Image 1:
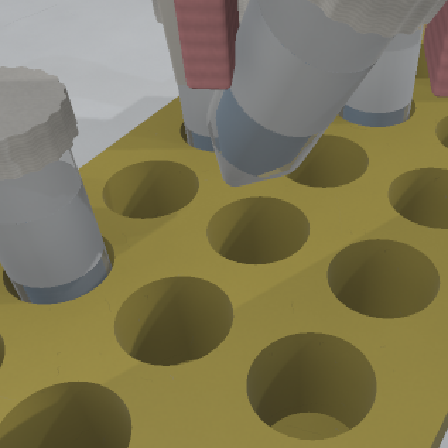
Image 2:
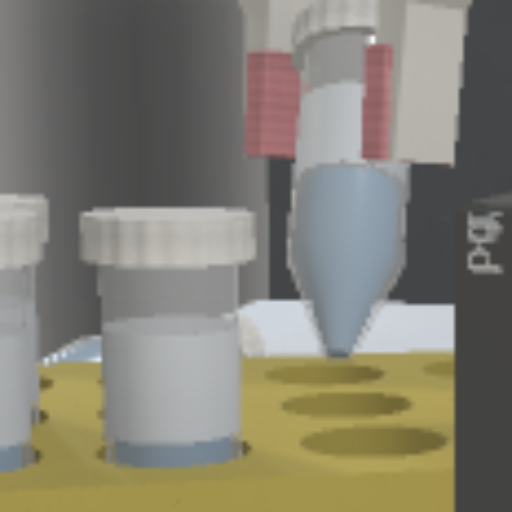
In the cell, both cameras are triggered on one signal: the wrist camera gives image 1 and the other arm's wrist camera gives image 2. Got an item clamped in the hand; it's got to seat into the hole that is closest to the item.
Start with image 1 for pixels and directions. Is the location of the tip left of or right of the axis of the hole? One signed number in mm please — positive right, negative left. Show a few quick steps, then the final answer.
Tip at (233, 176), hole at (258, 228)
Gap along the axis ≈ 11.2 mm
Pushed straight in, it lands at (237, 212)
Its miss has a component of 19.4 px left
Scale that way ≈ 3.83 px/mm
Offset = 19.4 / 3.83 = 5.1 mm
Answer: -5.1

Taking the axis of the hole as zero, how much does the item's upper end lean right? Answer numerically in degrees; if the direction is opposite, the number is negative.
19

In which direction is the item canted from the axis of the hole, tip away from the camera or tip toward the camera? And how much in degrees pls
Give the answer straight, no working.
Away, 27°

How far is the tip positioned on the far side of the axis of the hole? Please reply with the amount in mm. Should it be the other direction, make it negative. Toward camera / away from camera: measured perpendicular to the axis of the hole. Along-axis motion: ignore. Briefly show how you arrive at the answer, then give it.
Image 1: tip at (233, 176), hole at (258, 228)
Image 2: tip at (337, 357), hole at (347, 404)
Let g be the gap along the axis, d the offset away from image 1's camera, and s the offset to the right in image 1
s ≈ -5.1 mm
In image 1 it looks 13.2 mm out along the axis: 0.77 g + 0.64 d + 0.01 s = 13.2
In image 2 it looks 9.3 mm out along the axis: 0.98 g - 0.13 d + 0.14 s = 9.3
Solving: g = 11.2 mm, d = 7.3 mm
Answer: 7.3

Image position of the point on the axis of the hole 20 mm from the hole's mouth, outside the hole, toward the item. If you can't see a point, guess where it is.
(253, 161)

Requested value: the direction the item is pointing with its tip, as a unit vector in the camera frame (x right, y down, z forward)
[-0.36, 0.23, 0.90]

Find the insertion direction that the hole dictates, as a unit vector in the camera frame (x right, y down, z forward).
[0.01, 0.63, 0.78]

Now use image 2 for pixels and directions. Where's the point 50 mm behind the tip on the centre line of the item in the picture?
(354, 134)

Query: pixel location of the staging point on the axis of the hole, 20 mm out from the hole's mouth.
(346, 305)

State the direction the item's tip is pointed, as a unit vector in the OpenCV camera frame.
[-0.01, 0.92, -0.40]

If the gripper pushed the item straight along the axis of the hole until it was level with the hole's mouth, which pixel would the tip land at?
(338, 413)

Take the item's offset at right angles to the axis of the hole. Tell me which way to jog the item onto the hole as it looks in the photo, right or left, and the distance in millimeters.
Right, 1.8 millimeters
